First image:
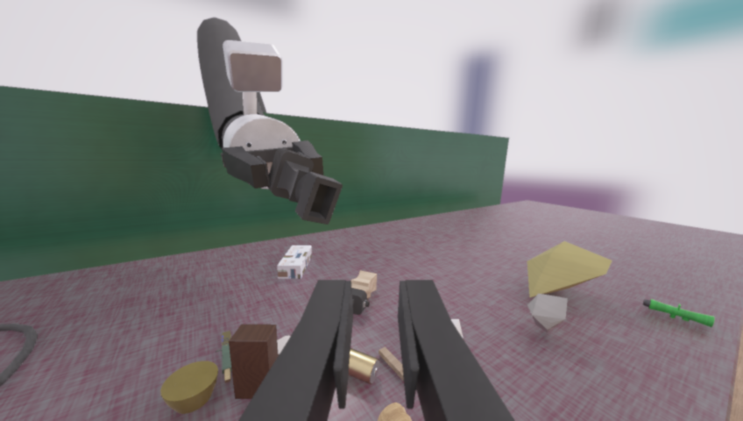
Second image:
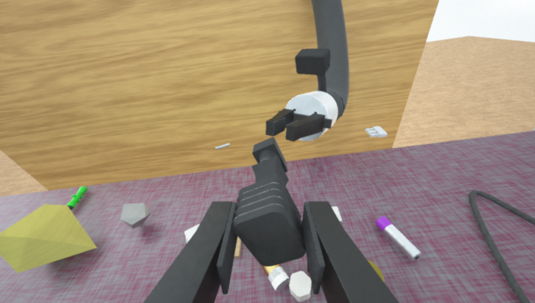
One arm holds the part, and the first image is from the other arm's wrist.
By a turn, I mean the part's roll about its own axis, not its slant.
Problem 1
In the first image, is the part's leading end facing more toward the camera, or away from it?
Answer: toward

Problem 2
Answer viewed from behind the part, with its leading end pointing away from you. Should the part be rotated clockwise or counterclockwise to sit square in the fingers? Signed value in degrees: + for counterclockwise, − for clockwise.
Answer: -25

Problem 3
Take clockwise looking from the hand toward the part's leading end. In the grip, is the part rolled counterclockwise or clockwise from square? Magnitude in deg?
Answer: counterclockwise, 25°

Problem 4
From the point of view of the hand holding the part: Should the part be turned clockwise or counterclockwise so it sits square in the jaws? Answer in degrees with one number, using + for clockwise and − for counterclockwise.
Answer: +25

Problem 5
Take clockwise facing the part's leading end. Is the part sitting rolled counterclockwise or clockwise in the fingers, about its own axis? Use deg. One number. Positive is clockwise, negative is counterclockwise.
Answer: +25
